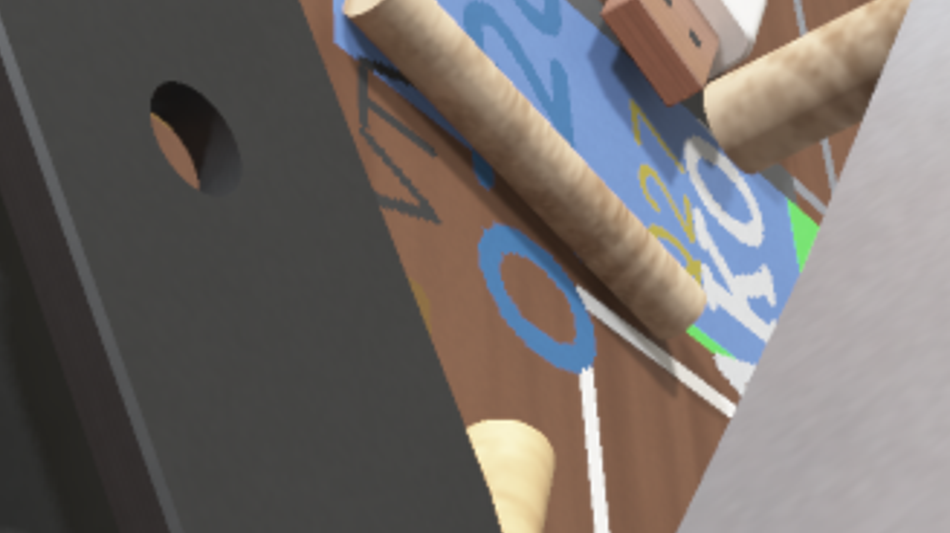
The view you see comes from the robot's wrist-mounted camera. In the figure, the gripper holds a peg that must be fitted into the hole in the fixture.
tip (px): (732, 128)
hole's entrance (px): (196, 138)
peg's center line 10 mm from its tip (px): (878, 55)
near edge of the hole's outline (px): (163, 153)
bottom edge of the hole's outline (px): (229, 195)
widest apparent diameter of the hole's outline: 130 px
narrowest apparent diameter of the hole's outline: 69 px
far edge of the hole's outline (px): (228, 125)
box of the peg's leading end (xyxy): [703, 82, 760, 174]
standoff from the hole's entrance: 23 mm
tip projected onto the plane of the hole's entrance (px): (413, 300)
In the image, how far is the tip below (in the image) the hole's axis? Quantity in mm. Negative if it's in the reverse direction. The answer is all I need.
14
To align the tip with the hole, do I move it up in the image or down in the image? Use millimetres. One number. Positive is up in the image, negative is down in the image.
14
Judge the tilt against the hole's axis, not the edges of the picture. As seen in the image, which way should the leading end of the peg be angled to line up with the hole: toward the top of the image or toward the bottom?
bottom
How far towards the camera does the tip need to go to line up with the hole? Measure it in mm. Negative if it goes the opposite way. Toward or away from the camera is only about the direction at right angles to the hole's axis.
12
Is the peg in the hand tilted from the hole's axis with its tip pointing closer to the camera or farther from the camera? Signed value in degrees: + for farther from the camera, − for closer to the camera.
2
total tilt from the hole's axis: 2°
